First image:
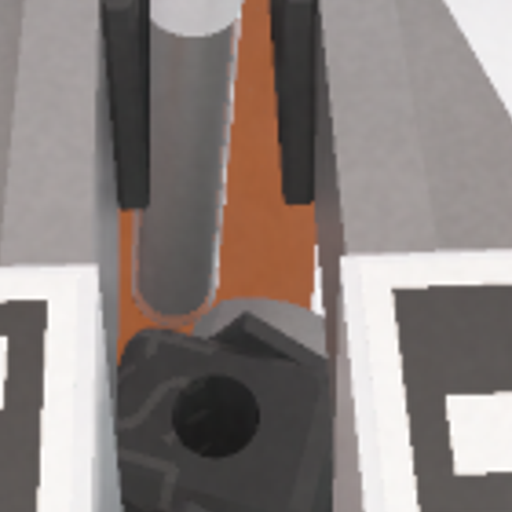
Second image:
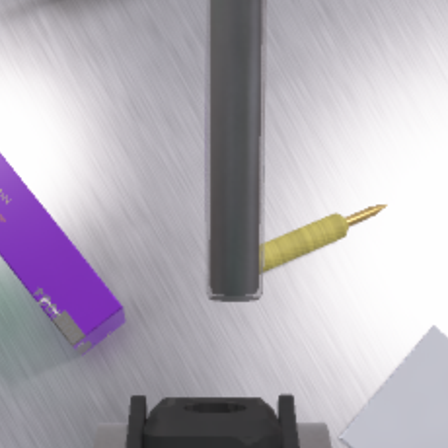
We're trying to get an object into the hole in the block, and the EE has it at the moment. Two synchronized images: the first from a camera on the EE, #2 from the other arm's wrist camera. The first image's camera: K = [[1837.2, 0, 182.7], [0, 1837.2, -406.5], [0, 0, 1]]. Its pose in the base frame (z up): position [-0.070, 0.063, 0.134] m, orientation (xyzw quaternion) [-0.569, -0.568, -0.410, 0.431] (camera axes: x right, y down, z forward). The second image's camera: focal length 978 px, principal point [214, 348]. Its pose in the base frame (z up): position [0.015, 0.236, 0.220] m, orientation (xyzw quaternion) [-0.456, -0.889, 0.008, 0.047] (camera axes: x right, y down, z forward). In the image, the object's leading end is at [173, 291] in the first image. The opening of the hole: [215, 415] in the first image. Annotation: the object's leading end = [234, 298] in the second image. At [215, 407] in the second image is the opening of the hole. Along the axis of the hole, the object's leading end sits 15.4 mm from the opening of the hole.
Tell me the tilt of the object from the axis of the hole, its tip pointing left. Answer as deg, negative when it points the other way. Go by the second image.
0
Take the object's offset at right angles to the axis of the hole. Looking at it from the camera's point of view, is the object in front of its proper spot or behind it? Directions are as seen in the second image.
behind
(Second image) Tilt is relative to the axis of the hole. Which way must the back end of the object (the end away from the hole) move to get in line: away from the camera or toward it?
Away from the camera
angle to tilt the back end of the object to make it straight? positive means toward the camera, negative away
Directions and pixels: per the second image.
-4°
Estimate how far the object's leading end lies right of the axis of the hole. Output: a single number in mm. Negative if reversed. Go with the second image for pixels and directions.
2.8
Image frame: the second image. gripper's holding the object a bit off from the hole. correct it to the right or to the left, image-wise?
to the left
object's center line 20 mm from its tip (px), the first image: [181, 169]
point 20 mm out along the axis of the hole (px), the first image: [210, 302]
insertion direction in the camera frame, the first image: [0.03, 0.81, 0.59]
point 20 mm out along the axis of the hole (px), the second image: [214, 268]
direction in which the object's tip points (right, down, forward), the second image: [0.00, 0.98, 0.18]
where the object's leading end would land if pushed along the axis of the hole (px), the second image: [234, 402]
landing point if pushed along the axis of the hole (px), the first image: [178, 377]
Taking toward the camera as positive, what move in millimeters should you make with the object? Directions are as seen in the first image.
4.4 mm
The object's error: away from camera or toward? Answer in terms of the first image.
Away from the camera.
